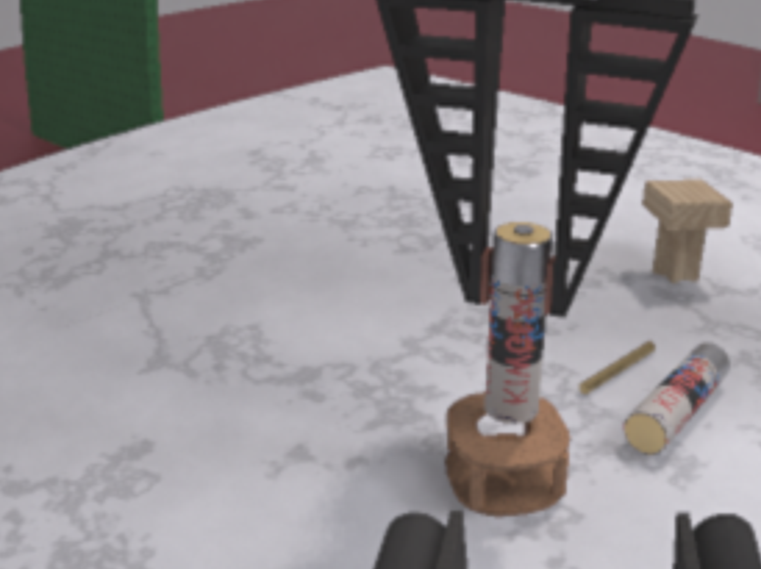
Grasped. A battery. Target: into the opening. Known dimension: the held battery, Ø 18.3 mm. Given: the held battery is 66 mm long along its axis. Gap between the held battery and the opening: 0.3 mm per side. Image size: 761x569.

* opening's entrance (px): [504, 422]
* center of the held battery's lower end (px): [511, 409]
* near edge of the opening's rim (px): [503, 438]
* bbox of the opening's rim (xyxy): [477, 406, 531, 438]
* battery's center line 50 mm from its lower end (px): [520, 276]
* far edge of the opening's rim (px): [505, 406]
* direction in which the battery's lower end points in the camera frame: [-0.10, 0.87, 0.48]
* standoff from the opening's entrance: 5.1 mm
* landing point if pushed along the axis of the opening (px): [510, 421]
